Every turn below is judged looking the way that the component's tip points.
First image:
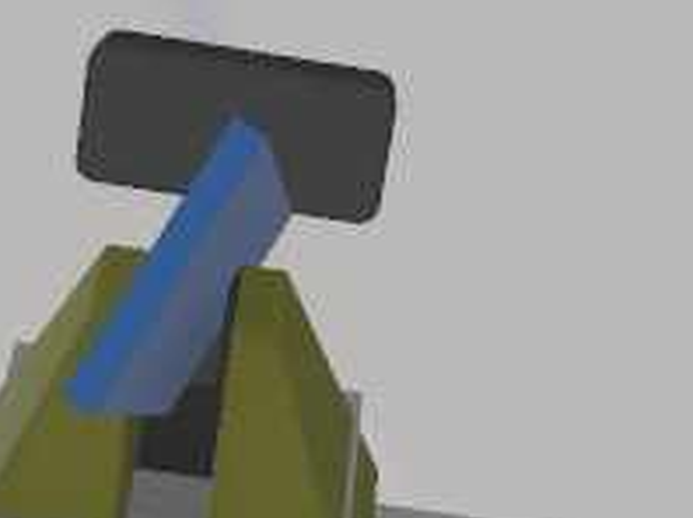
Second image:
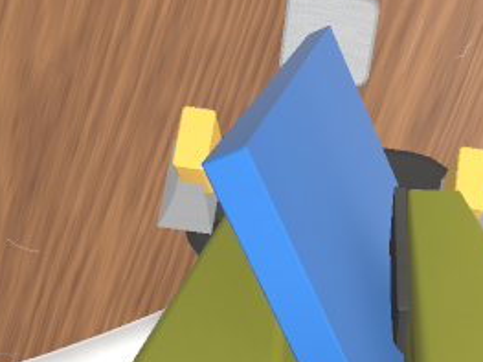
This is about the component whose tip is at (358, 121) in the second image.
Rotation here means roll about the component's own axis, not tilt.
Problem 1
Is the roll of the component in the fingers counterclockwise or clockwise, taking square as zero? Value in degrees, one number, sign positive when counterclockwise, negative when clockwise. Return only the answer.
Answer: 24

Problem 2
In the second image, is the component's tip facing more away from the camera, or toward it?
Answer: Away

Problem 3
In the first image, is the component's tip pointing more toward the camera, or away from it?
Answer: Toward

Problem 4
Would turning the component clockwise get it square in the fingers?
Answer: Yes
